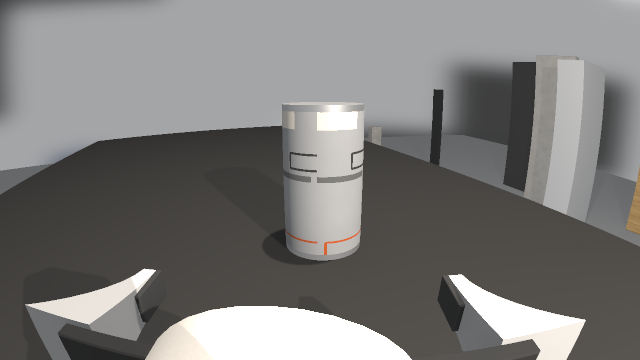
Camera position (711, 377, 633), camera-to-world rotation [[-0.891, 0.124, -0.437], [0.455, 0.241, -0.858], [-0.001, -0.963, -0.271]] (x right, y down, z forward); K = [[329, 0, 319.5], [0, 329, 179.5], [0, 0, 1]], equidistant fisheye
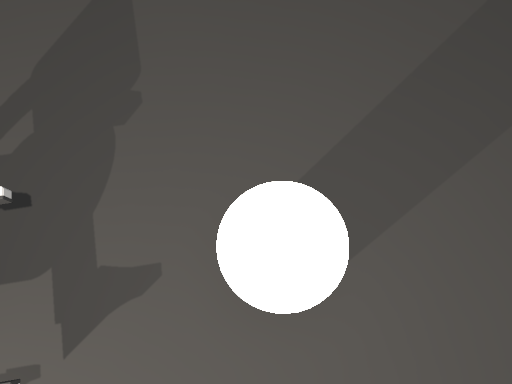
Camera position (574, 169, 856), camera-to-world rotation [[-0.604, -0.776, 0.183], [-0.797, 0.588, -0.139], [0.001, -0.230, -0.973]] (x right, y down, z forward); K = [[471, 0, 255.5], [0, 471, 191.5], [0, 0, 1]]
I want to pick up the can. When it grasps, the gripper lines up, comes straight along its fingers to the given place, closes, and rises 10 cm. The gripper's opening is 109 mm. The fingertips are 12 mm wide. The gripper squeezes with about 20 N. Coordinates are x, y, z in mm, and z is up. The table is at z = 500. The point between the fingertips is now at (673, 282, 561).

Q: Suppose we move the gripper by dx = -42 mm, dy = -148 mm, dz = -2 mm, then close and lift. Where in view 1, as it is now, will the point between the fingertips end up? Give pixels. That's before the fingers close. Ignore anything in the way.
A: (272, 183)

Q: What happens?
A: A finger hits the can on the way in.

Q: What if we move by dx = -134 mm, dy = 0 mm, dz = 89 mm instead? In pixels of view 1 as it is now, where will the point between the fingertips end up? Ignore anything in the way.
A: (519, 70)
